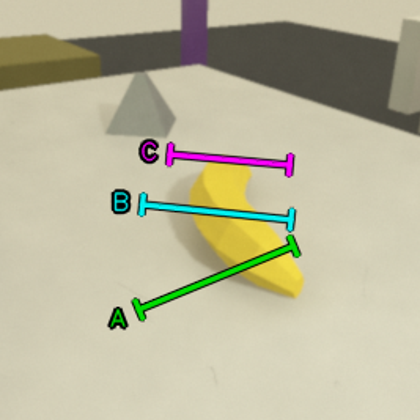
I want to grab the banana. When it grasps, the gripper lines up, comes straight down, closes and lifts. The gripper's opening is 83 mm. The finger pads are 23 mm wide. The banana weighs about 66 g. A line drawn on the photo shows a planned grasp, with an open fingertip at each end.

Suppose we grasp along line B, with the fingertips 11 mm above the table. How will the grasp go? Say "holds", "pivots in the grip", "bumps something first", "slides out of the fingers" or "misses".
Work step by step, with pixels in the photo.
Open fingertips: (142, 204) and (291, 219)
Way in: clear.
The fingers overlap it by 17 mm from their tips.
Width at the pads: 36 mm
Once gripped, the pads press on it about 5° from head-on.
Weight: about 66 g
Center of mass: (229, 207), 6 mm horizontally from the middle of where it's gripped
The pads can hold that.
Answer: holds
